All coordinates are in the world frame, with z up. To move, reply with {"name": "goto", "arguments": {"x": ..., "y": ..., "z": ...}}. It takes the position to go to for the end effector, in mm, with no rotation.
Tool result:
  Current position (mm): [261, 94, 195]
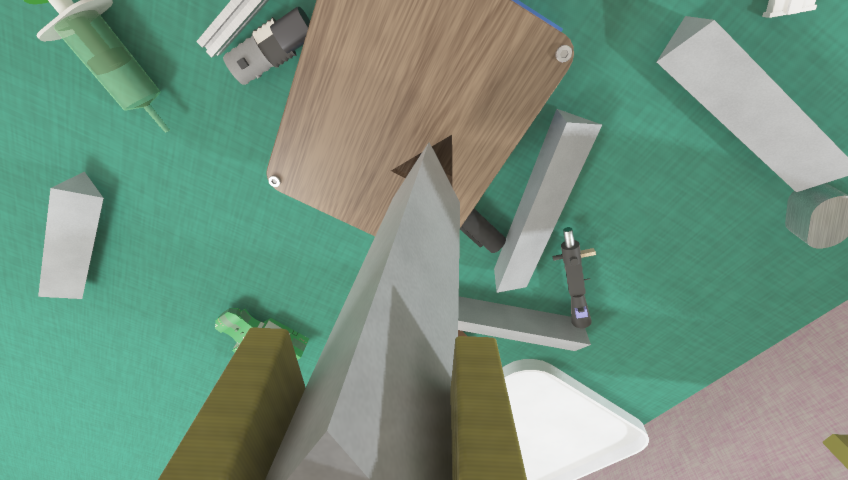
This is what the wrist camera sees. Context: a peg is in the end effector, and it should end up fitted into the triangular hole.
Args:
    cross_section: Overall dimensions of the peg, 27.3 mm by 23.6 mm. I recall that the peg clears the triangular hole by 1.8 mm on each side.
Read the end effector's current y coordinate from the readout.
94 mm

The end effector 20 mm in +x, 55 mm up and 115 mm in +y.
{"name": "goto", "arguments": {"x": 281, "y": 209, "z": 250}}
